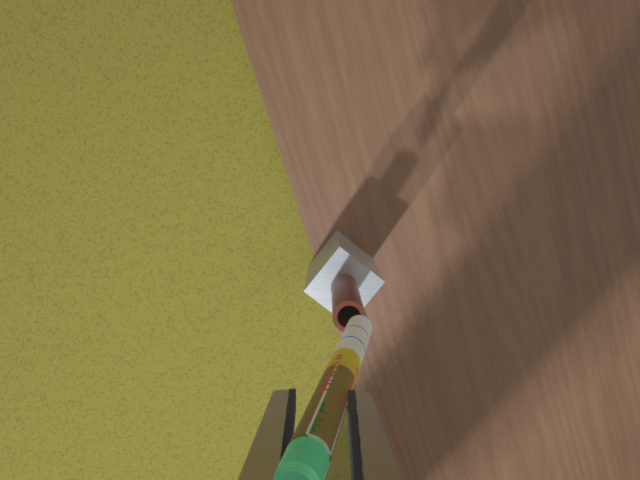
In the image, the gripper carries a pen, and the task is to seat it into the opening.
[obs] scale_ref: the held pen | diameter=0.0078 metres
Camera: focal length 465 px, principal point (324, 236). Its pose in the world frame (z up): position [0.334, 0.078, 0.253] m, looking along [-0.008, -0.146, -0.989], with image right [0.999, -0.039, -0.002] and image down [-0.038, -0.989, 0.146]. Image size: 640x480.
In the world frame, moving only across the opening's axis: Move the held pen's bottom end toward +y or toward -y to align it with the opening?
-y
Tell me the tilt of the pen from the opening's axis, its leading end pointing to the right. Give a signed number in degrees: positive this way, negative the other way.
12
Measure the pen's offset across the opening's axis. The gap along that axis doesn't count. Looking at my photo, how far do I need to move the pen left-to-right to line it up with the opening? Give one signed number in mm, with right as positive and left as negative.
-5.6 mm
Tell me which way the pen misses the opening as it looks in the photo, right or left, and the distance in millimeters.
Right, 5.6 millimeters
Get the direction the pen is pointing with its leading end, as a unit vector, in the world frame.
[0.20, -0.01, -0.98]
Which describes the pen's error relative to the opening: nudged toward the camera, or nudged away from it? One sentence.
It's nudged toward the camera.
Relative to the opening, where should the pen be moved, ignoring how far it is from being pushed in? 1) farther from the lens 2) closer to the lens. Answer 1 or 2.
1
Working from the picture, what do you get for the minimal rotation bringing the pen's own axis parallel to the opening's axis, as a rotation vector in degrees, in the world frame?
[0, 12, 0]
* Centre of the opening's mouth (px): (349, 317)
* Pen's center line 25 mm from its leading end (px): (354, 340)
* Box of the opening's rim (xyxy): [337, 305, 360, 328]
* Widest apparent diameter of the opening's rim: 24 px
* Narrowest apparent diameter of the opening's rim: 23 px
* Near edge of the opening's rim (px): (346, 305)
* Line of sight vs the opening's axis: 18°
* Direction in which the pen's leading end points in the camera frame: [0.21, -0.14, 0.97]
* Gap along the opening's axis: 6.2 mm
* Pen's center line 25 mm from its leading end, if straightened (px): (372, 341)
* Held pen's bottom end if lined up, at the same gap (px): (349, 322)
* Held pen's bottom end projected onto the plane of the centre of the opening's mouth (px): (363, 308)
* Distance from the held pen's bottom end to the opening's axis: 5.9 mm
